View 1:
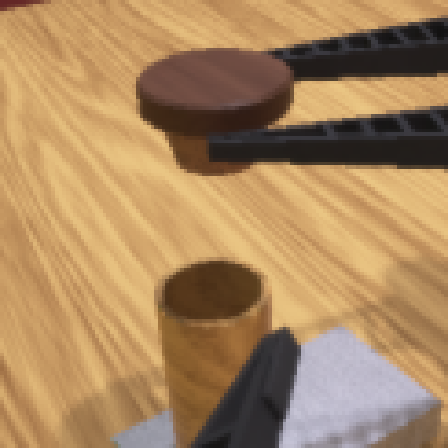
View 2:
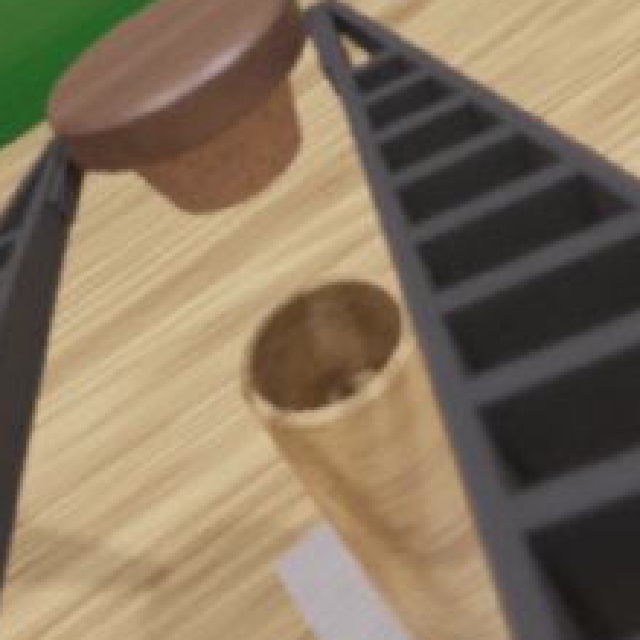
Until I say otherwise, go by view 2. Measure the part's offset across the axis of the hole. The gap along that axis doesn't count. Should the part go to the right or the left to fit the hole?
It should go to the left.
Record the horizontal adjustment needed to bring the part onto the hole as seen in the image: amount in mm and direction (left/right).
3.1 mm left
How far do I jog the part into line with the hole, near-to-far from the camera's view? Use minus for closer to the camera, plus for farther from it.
+5.1 mm
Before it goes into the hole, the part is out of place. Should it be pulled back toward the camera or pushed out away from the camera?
Pushed out
